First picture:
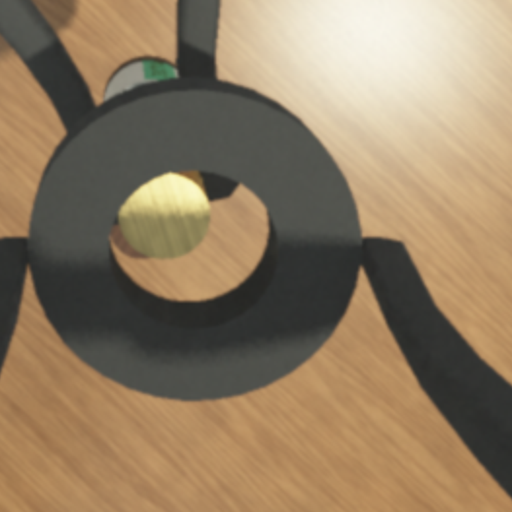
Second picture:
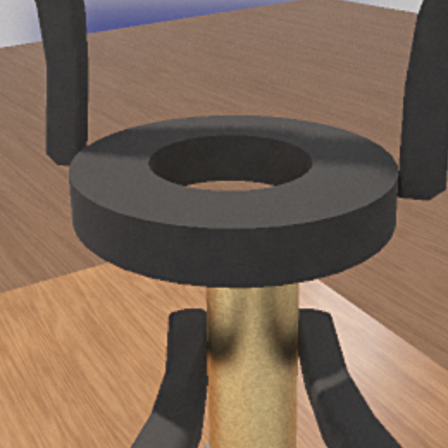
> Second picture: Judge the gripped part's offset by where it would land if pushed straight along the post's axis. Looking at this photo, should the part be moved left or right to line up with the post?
It should be moved right.

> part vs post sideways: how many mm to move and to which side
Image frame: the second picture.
4 mm, right

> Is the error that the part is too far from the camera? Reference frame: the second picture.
Yes
